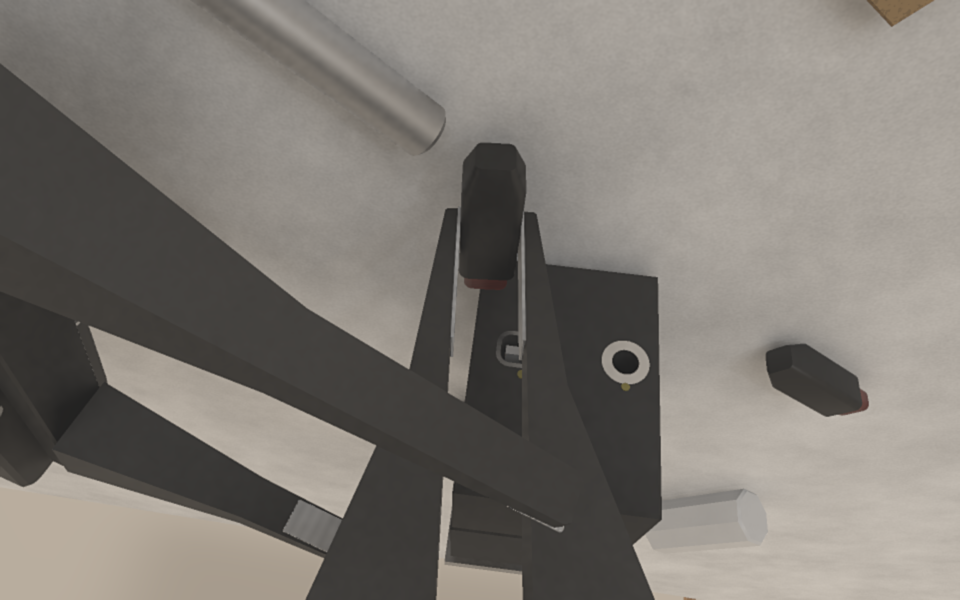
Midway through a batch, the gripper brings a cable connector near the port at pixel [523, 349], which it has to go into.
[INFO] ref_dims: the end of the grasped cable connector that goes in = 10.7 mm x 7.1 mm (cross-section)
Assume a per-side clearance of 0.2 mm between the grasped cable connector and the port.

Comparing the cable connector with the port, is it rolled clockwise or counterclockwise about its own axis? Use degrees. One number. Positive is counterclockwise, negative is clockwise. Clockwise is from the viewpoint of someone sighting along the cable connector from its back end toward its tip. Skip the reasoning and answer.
5.0
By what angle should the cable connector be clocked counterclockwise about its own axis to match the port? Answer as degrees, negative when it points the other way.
-5.0
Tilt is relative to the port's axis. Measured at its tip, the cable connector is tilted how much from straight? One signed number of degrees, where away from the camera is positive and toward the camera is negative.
-4.8°
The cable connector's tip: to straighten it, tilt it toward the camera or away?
Away, by 4.8°.
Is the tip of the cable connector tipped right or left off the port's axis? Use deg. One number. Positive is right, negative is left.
-0.1
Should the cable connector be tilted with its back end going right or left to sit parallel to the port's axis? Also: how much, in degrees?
0.1° left
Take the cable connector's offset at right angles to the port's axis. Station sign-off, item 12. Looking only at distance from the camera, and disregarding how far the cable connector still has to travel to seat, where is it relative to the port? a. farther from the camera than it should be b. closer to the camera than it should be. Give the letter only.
a
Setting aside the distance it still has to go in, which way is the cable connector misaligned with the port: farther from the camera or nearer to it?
Farther
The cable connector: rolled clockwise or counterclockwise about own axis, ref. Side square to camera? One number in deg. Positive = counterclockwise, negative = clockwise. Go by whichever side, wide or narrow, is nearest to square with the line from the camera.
2.8
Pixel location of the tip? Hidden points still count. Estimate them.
[485, 278]
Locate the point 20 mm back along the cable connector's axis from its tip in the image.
[490, 225]
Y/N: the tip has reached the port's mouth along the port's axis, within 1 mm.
no
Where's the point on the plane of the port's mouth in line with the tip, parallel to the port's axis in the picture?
[484, 288]
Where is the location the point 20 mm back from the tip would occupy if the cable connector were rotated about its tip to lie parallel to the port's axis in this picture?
[489, 231]
